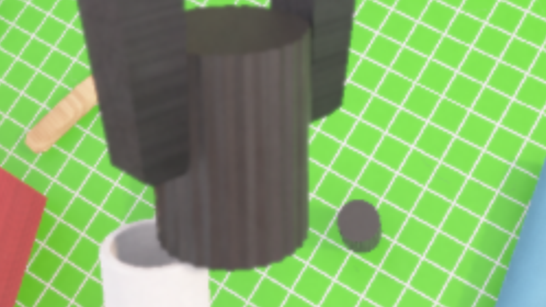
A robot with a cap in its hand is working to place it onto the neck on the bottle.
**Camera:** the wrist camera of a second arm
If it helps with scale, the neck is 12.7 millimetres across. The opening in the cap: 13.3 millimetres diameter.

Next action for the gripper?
Shift the cap 9.6 mm to the left and 1.2 mm toward the viewer. Then slide it straight on.
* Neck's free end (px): (153, 244)
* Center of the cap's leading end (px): (232, 229)
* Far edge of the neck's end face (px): (154, 217)
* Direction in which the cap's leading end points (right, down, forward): [0.02, 0.92, 0.38]
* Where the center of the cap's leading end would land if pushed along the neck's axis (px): (233, 234)
